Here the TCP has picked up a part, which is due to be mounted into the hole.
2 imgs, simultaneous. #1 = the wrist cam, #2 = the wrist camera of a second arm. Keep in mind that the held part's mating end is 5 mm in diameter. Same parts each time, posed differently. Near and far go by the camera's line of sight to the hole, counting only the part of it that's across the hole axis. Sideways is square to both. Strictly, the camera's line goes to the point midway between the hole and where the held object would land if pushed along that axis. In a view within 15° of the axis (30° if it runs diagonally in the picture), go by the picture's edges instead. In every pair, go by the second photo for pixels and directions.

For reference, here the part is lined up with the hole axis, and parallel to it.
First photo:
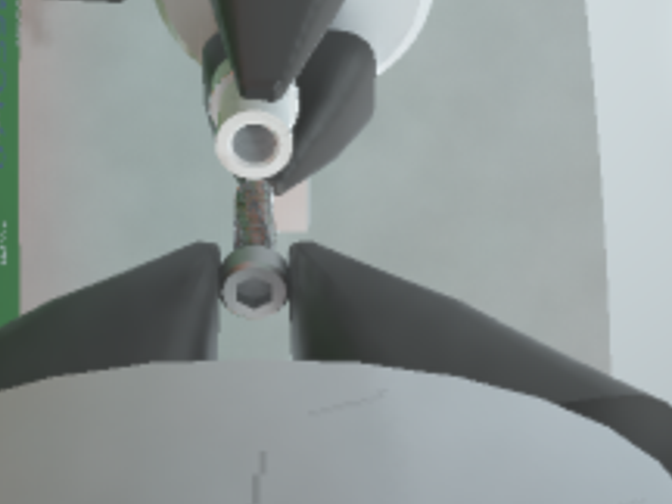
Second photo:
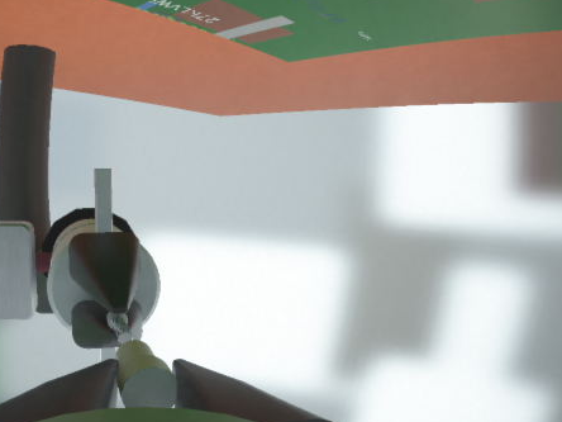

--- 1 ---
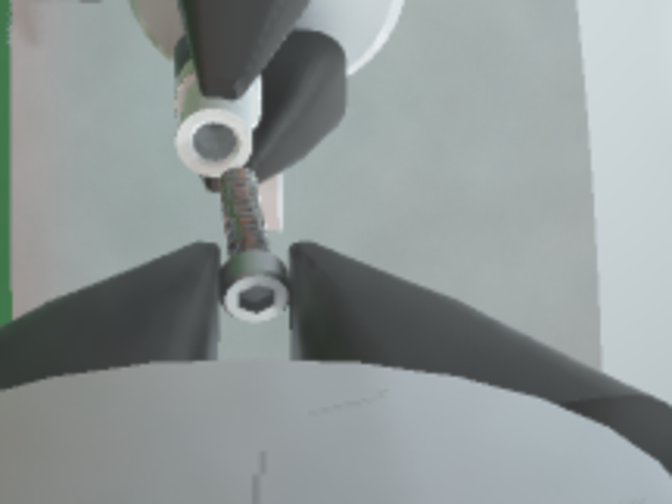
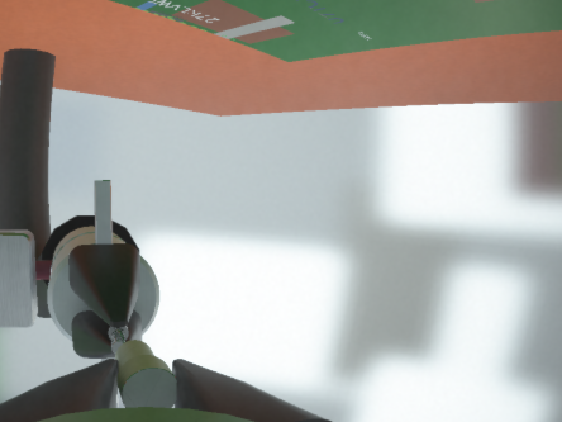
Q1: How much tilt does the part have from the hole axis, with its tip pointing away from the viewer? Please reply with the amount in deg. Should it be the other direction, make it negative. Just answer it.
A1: -8
